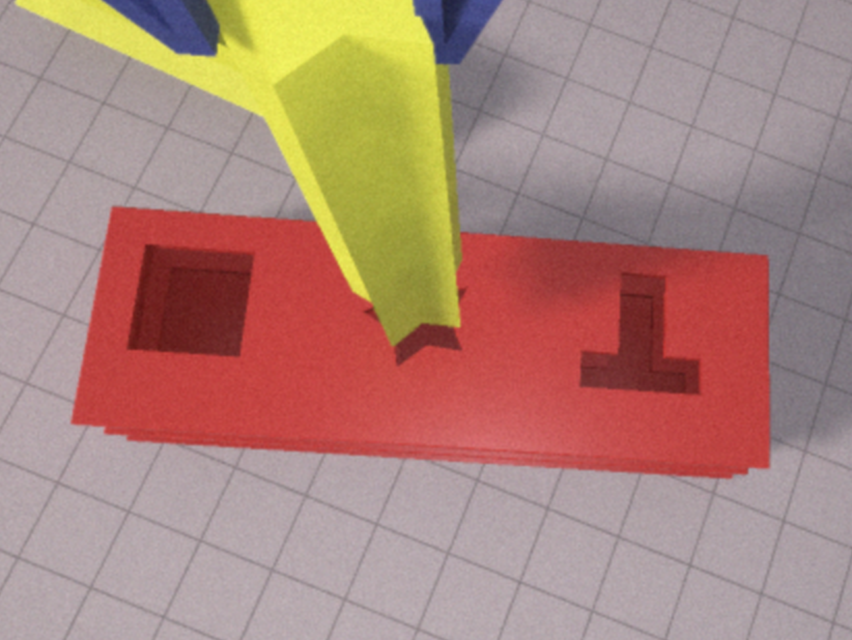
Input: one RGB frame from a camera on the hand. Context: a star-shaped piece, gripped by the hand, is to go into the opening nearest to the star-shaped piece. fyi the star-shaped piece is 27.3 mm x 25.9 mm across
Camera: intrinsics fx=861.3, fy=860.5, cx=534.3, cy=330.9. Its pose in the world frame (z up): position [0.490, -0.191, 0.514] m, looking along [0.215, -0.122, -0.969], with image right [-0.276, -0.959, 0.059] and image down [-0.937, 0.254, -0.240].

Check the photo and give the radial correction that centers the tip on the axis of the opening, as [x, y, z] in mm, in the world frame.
[-1.3, -0.1, 0.0]
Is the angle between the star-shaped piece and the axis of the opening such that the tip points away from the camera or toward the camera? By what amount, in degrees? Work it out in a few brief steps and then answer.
Tip at x=413, y=292
50 mm back along its center line: x=392, y=215
If it were straight, that would be at x=392, y=215
The difference has a component of 0.0 px away from the camera
At about 5.09 px/mm, that's 0.0 / 5.09 = 0.0 mm
Its upper end leans asin(0.0 / 50) = 0° that way
So: 0°
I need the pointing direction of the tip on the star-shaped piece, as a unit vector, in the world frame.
[0.00, 0.00, -1.00]
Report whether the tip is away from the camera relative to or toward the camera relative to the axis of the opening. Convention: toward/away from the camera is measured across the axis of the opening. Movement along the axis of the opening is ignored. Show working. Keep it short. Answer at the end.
Tip at x=413, y=292, opening at x=419, y=315
Gap along the axis ≈ 17.3 mm
Pushed straight in, it lands at x=418, y=311
Its miss has a component of 4.8 px away from the camera
Scale that way ≈ 3.71 px/mm
Offset = 4.8 / 3.71 = 1.3 mm
So: Away
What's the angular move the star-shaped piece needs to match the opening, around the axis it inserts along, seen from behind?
3 degrees clockwise
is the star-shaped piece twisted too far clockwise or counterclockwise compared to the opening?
counterclockwise
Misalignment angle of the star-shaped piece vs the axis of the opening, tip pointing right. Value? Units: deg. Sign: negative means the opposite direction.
0
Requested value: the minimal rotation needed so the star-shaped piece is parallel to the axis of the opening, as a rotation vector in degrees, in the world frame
[0, 0, 0]
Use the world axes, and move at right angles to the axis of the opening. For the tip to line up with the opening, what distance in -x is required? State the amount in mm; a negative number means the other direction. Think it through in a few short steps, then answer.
Move right ≈ 0.1 mm, along [0.01, -1.00, 0.00]
Move away from the camera ≈ -1.3 mm, along [1.00, 0.01, 0.00]
x: 0.1 × 0.01 + -1.3 × 1.0 = -1.3 mm
So: 1.3
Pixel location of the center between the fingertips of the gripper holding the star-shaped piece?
x=321, y=36
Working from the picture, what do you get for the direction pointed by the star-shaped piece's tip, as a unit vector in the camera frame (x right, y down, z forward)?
[-0.06, 0.24, 0.97]
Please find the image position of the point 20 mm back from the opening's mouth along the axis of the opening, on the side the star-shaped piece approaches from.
x=413, y=294
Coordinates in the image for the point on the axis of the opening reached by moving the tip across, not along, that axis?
x=414, y=297
